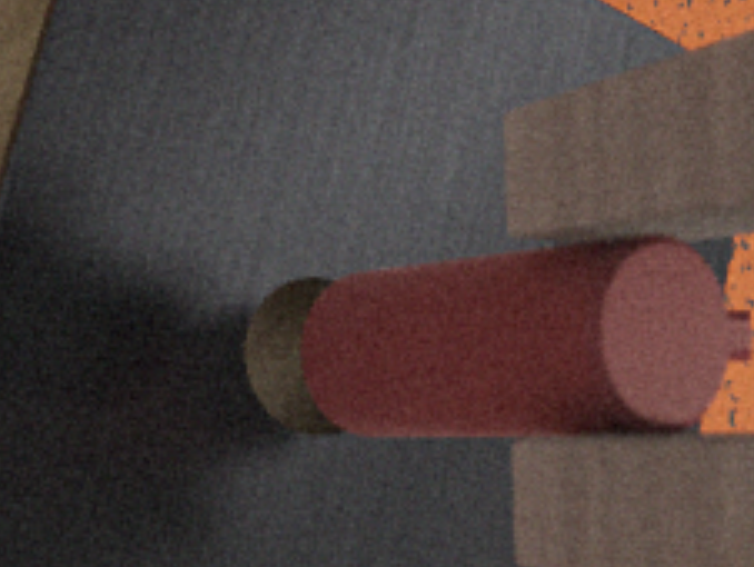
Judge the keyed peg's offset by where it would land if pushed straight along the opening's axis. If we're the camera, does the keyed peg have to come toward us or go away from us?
away from us

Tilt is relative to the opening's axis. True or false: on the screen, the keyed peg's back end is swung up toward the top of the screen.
False

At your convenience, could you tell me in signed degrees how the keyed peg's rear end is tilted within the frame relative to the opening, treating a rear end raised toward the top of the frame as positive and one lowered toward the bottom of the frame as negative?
-3.9°

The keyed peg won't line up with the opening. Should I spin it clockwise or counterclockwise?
Spin it 18.2° clockwise.

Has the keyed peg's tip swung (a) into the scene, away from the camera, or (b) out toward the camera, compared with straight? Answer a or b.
b

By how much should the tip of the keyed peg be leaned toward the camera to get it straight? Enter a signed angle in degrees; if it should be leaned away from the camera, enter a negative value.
-3.4°
